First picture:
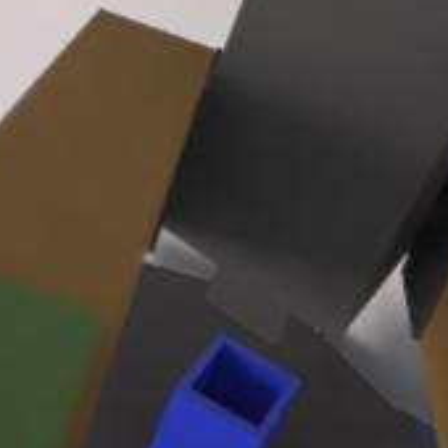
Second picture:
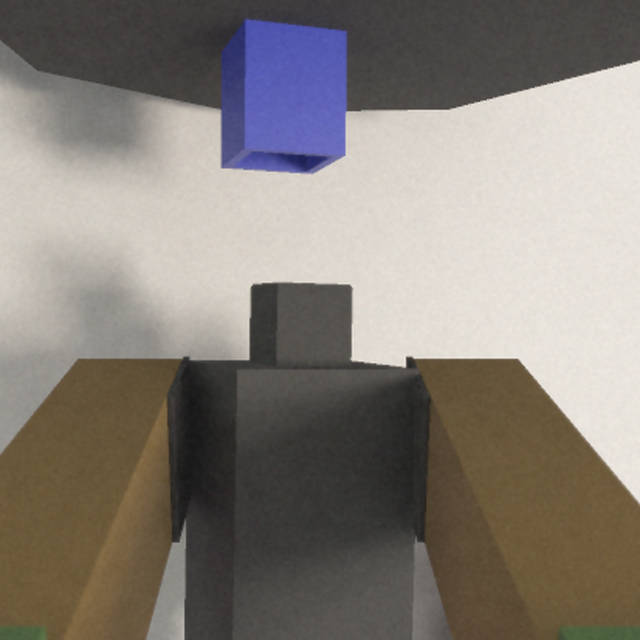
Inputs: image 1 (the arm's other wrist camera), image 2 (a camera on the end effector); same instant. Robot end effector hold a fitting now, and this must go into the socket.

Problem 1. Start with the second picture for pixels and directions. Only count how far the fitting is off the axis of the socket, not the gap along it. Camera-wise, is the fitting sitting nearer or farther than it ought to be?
nearer

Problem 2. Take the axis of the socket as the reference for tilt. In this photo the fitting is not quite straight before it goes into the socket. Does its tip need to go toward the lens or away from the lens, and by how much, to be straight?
Away from the lens, 2°

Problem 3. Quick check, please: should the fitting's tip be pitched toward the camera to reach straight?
No

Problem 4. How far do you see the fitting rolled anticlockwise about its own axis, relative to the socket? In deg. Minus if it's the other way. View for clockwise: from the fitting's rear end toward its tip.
-5

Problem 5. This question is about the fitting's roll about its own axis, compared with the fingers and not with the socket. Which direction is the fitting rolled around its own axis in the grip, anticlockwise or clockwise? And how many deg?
Clockwise, 22°

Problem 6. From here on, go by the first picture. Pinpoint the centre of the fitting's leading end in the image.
(257, 303)

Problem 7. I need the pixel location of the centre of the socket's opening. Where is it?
(240, 384)

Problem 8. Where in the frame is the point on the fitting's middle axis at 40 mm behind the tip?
(385, 32)

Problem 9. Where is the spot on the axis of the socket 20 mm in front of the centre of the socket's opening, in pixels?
(289, 282)

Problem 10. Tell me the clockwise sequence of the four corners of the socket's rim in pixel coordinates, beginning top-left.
(223, 342), (289, 380), (258, 428), (188, 387)

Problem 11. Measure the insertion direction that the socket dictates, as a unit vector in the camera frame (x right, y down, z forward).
[-0.34, 0.79, 0.51]

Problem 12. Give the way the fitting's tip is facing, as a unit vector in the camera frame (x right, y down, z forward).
[-0.36, 0.81, 0.47]

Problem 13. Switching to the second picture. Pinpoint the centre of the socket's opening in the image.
(281, 162)

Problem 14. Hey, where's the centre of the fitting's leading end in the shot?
(300, 284)

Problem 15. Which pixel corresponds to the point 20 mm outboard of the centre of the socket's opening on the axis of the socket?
(280, 312)

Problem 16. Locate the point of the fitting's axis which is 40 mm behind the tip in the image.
(294, 585)

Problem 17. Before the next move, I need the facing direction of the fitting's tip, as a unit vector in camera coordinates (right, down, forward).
[0.02, -1.00, -0.04]

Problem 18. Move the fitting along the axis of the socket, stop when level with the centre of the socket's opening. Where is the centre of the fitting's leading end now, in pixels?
(301, 160)

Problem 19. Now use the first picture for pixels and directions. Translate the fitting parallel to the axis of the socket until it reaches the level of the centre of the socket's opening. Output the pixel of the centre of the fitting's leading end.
(219, 385)

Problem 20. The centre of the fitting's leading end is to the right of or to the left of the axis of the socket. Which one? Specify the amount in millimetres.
Left, 2 mm
